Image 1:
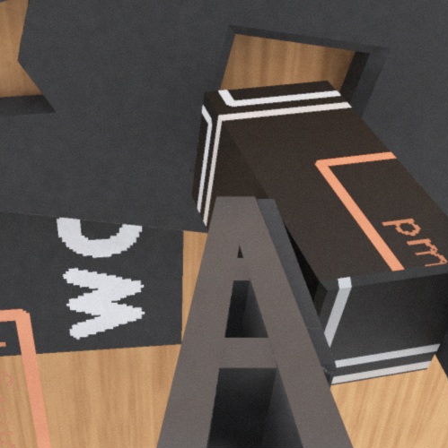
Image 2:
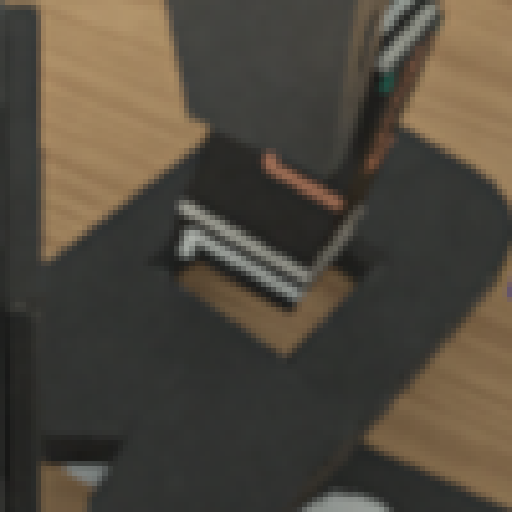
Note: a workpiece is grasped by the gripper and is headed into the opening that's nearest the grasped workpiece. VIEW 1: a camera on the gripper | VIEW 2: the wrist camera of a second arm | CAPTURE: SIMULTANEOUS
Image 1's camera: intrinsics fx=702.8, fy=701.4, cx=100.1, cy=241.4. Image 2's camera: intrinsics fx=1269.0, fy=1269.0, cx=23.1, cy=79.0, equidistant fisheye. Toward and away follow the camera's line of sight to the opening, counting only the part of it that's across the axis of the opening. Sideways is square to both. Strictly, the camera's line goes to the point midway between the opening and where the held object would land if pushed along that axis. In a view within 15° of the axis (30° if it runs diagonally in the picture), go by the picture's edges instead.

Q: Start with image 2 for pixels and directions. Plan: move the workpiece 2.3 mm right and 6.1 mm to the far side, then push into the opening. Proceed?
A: No. Tilt the workpiece's back end 7.8 deg left and 7.3 deg to the near side, pivoting on its leading end. Turn it 8.9 deg clockwise, as seen from its back end. Then make that move, and slide it straight in.
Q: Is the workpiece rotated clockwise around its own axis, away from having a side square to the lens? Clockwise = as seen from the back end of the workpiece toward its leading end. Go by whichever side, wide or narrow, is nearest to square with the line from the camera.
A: yes
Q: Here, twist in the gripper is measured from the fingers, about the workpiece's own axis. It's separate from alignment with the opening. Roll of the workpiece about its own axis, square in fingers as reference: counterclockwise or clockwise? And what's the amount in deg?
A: clockwise, 0.6 deg
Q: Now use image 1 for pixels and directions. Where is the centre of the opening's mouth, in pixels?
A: (284, 112)
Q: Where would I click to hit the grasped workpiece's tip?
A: (254, 138)
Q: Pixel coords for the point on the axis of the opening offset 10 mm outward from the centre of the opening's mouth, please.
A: (301, 144)
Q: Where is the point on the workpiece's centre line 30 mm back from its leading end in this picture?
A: (347, 280)
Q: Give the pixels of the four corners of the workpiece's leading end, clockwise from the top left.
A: (207, 93), (319, 82), (296, 177), (194, 189)
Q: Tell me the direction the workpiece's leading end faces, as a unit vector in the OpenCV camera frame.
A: [-0.20, -0.66, 0.73]
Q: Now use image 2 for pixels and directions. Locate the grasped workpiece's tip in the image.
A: (257, 248)
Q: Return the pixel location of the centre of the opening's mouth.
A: (272, 260)
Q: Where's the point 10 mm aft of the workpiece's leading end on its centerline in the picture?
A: (281, 190)
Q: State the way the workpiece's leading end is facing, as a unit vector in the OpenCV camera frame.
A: [-0.18, 0.80, 0.58]
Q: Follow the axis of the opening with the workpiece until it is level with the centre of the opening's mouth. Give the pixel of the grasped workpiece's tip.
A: (248, 289)
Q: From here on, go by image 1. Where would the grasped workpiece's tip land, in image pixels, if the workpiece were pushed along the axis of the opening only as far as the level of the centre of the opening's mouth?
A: (243, 112)
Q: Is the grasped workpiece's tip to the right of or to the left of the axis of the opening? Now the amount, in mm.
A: left, 5.5 mm
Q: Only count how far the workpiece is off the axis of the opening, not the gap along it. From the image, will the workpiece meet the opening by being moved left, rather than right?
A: No
